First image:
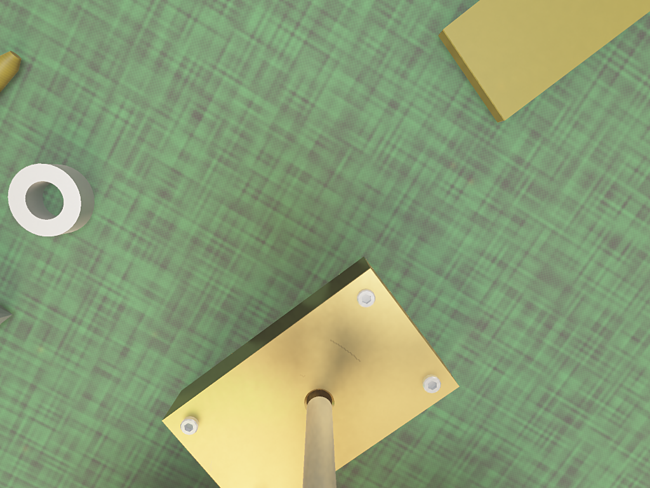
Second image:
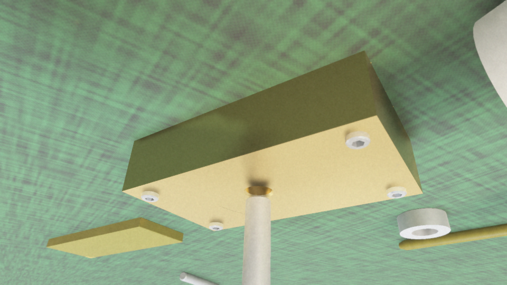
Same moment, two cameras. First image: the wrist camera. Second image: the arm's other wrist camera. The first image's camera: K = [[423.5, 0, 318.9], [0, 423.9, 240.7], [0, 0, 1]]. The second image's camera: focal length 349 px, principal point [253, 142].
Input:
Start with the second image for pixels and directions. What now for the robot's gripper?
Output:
It's lined up and straight, so push it straight in.
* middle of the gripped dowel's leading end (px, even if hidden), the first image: [319, 407]
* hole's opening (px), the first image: [319, 402]
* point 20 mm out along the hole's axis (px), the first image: [319, 450]
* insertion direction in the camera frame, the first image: [0.00, -0.15, 0.99]
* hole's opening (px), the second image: [258, 192]
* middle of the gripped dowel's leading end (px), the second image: [258, 199]
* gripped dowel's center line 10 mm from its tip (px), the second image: [257, 236]
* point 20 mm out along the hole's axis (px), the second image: [256, 269]
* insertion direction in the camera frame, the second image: [0.03, -0.85, 0.52]
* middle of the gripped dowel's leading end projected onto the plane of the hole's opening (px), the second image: [258, 192]
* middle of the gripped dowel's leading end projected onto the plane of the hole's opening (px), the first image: [319, 403]
